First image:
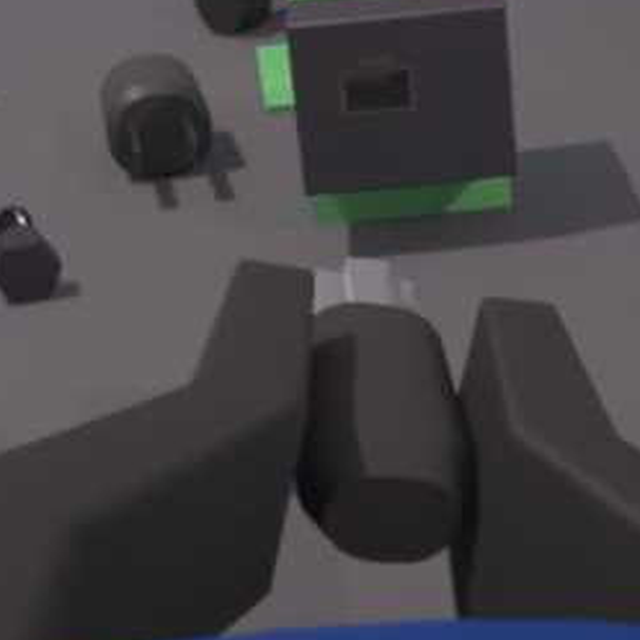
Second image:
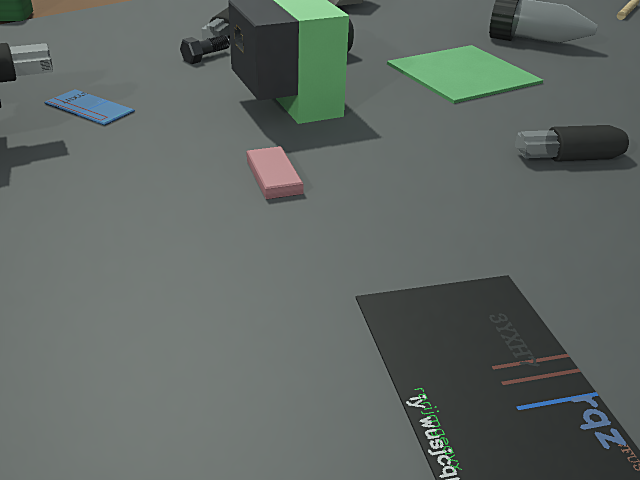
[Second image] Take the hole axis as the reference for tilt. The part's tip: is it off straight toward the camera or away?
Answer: Away, by 3°.

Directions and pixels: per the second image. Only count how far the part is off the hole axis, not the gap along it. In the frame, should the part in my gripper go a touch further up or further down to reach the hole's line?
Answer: down

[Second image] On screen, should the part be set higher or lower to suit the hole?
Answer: lower

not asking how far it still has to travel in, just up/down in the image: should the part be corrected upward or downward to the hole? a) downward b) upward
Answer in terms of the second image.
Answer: a

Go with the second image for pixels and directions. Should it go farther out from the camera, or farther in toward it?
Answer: Farther in toward the camera, 3.7 mm.

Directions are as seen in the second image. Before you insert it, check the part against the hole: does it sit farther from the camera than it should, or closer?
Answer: Farther

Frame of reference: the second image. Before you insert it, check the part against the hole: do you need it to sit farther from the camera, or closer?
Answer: Closer
